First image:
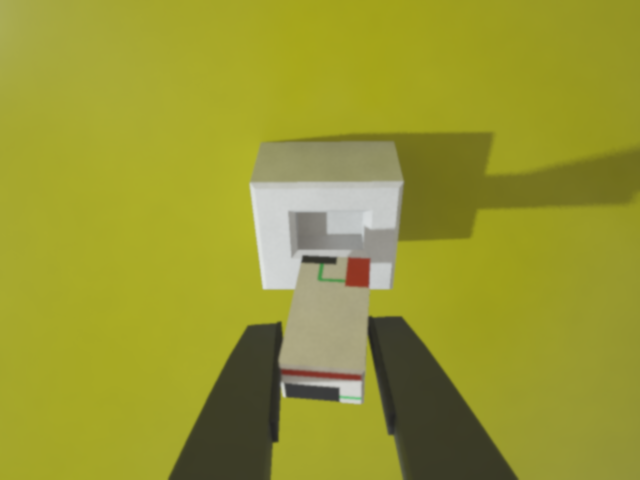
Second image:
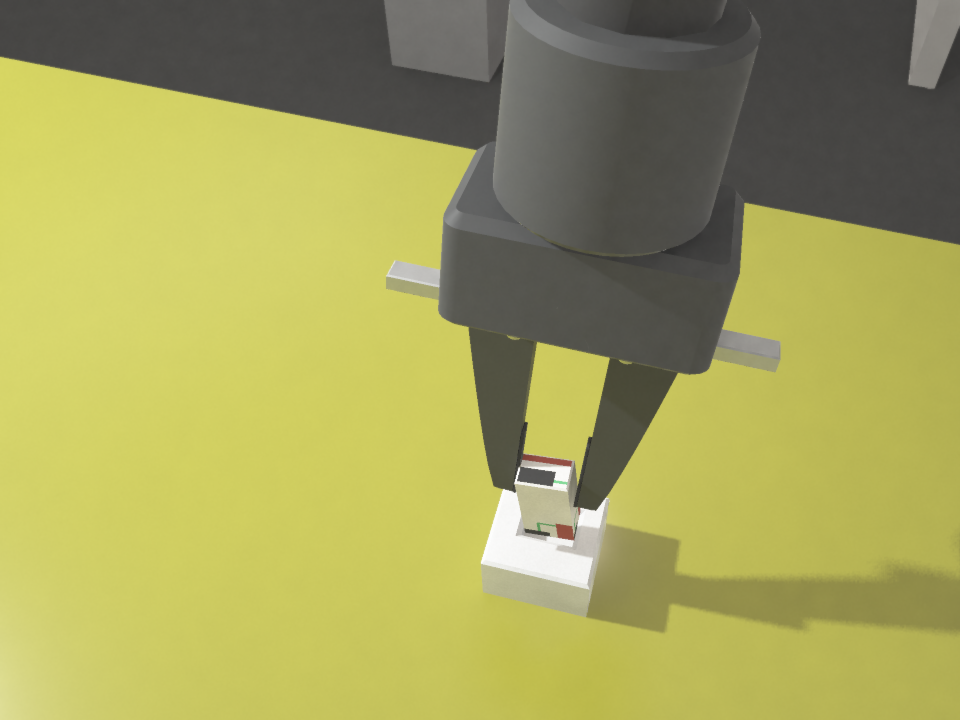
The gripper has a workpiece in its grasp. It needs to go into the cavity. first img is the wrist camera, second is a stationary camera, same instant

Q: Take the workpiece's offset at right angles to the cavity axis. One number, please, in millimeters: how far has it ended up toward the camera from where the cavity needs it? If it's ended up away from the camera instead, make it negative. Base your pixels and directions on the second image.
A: +6 mm
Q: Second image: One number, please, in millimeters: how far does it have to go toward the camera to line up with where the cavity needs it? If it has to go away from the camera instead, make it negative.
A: -6 mm
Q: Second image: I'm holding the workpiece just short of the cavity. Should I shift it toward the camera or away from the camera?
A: I should shift it away from the camera.
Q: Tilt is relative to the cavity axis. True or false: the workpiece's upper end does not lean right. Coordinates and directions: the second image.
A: true
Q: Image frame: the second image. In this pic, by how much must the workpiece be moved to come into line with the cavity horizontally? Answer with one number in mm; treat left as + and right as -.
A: +1 mm
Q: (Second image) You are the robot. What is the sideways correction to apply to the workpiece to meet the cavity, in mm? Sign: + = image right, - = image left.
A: -1 mm
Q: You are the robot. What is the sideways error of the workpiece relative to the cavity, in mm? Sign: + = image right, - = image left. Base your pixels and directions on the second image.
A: +1 mm
